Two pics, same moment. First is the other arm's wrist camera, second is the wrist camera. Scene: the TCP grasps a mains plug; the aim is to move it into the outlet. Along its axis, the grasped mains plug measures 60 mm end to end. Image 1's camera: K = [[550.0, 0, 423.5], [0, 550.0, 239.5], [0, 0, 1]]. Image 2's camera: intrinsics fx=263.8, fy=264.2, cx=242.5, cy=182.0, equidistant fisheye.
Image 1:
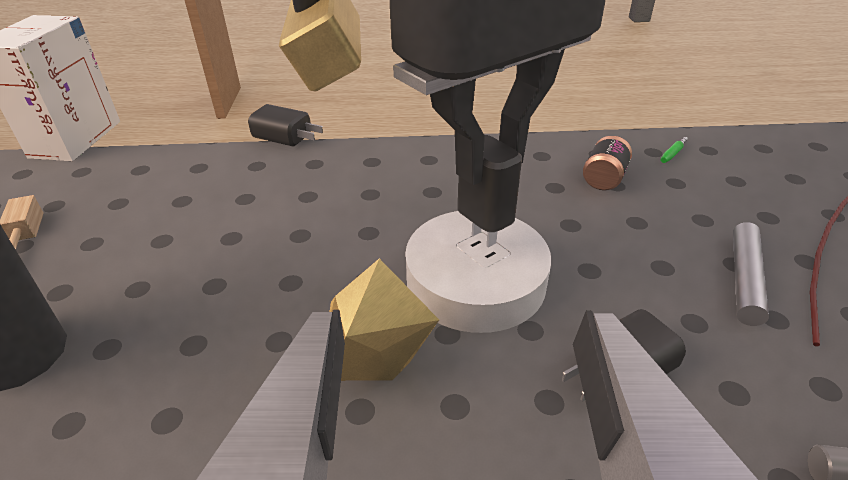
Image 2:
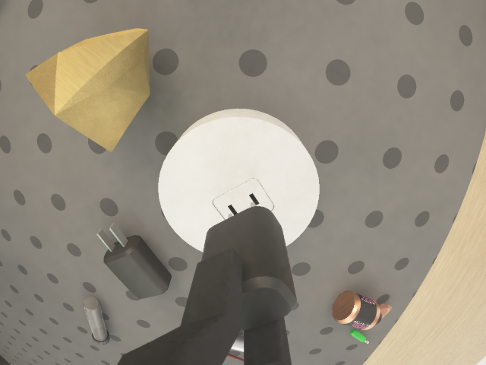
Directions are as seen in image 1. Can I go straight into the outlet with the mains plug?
Yes. It's lined up and straight, so slide it straight in.
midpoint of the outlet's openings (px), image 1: (483, 249)
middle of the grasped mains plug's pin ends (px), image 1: (483, 239)
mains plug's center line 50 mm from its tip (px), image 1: (489, 164)
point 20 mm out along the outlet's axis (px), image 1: (485, 221)
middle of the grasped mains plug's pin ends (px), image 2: (243, 212)
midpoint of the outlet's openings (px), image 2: (243, 204)
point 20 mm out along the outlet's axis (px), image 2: (243, 227)
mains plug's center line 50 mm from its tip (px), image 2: (244, 291)
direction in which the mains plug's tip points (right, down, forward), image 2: [0.00, -0.44, 0.90]
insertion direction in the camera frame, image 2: [0.00, -0.44, 0.90]
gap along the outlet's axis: 7 mm
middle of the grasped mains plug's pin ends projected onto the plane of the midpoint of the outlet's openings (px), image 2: (243, 205)
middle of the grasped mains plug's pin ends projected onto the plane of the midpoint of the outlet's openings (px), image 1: (483, 249)
